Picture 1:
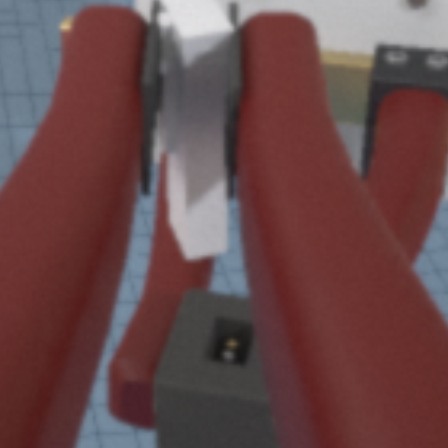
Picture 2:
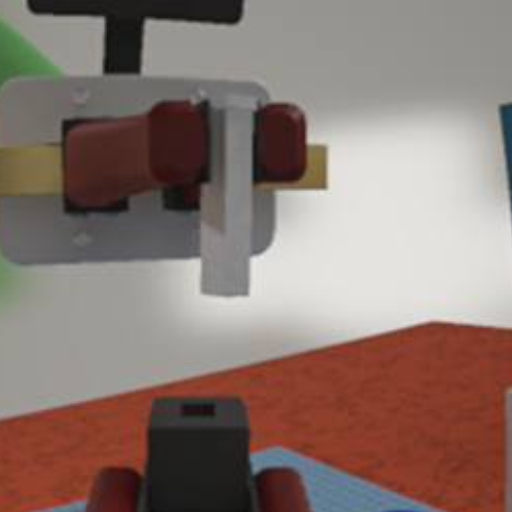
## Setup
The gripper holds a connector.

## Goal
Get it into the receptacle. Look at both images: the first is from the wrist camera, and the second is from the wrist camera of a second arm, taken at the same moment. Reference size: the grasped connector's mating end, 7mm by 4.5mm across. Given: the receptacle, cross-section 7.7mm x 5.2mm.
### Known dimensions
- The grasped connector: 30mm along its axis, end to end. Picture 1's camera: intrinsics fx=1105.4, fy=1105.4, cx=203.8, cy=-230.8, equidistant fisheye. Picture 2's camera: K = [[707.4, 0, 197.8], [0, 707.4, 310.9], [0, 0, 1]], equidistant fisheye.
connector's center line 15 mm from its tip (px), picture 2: (226, 195)
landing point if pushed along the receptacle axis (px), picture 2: (223, 407)
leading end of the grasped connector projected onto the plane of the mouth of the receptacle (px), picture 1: (195, 343)
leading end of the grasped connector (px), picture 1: (197, 237)
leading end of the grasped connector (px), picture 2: (224, 295)
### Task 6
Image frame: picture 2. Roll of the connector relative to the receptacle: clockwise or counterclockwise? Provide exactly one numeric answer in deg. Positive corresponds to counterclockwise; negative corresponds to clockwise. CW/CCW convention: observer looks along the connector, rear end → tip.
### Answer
30
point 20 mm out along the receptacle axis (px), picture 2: (198, 278)
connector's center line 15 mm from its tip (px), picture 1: (196, 131)
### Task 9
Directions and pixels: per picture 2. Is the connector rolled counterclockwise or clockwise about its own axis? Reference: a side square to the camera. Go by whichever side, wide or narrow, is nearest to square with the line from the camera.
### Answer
counterclockwise
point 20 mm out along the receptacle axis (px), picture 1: (236, 216)
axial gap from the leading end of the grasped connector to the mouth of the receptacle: 17.3 mm
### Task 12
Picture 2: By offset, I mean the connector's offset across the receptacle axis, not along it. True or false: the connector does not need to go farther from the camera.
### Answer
True
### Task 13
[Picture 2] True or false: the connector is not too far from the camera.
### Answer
False
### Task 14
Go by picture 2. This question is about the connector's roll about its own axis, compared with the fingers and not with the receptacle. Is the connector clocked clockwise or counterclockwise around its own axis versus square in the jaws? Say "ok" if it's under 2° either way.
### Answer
counterclockwise
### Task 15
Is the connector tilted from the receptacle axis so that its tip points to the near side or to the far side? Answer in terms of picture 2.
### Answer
near side
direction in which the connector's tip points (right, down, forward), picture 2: [-0.01, 1.00, 0.09]
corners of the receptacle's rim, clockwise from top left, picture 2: (181, 403), (214, 403), (216, 417), (180, 417)
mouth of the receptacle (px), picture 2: (198, 410)
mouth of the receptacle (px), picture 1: (230, 340)
